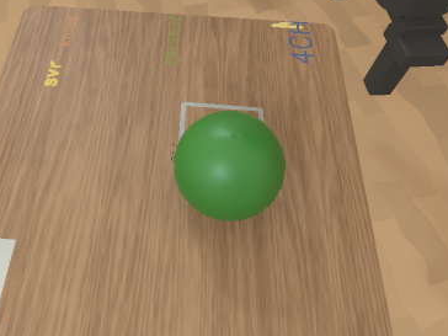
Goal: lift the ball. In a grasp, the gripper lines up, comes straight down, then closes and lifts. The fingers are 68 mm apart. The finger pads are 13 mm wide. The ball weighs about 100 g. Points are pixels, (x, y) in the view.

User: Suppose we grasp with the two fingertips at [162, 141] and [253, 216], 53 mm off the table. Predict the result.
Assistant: It slips out as the fingers close.
